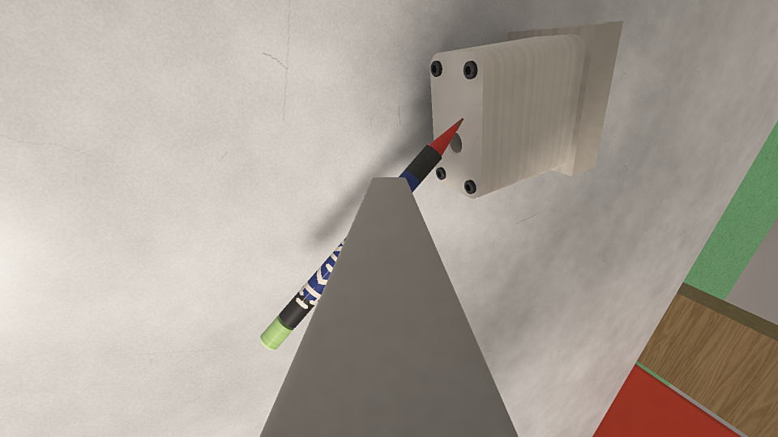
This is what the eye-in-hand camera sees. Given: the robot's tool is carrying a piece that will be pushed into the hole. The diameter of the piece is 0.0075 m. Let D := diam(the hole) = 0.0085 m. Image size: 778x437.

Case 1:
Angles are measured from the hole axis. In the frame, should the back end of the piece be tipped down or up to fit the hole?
up
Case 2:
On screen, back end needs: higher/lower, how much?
Higher, 32°
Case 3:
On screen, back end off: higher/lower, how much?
Lower, 32°
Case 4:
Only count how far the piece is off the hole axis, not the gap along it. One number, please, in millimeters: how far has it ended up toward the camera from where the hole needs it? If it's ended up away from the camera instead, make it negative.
+12.9 mm
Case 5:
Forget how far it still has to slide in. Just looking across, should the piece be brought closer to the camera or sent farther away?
farther away
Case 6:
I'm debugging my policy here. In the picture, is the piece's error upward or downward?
Upward
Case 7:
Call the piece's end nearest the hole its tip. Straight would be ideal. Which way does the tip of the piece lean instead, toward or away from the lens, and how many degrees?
Toward the lens, 11°
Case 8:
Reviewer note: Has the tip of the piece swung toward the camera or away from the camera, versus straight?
The tip has swung 11° toward the camera.
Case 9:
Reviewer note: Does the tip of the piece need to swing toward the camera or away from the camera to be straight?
The tip needs to swing 11° away from the camera.
